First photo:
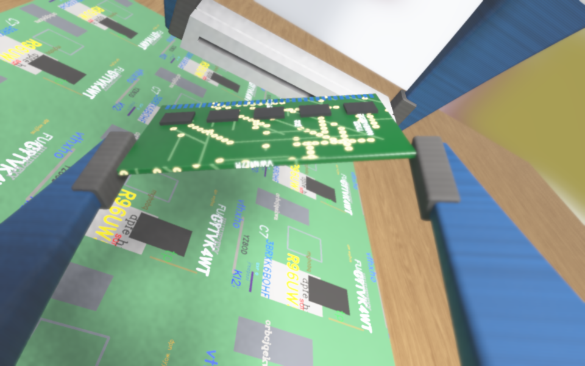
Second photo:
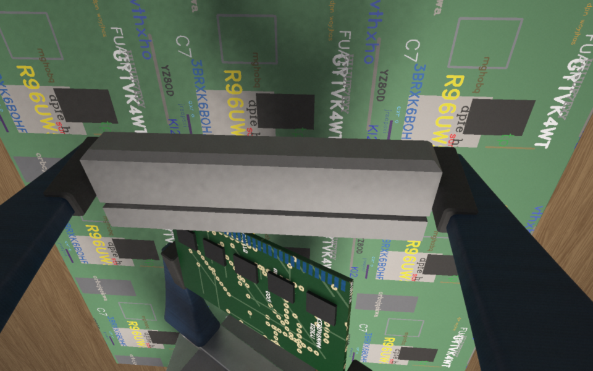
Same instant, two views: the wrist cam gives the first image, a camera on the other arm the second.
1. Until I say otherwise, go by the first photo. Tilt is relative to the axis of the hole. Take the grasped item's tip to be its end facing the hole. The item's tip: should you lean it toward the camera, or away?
toward
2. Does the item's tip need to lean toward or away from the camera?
It needs to lean toward the camera.
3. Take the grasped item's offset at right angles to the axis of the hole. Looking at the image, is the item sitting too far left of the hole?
Yes
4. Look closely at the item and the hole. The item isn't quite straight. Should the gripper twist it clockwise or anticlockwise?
clockwise
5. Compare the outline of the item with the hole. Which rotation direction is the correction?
Clockwise
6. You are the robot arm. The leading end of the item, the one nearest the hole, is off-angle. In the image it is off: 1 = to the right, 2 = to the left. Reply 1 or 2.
2
